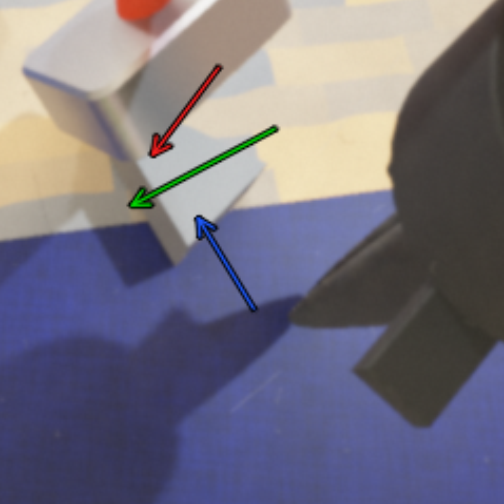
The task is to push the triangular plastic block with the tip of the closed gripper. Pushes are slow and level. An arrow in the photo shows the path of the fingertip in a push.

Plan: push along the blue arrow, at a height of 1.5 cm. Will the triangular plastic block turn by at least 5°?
No
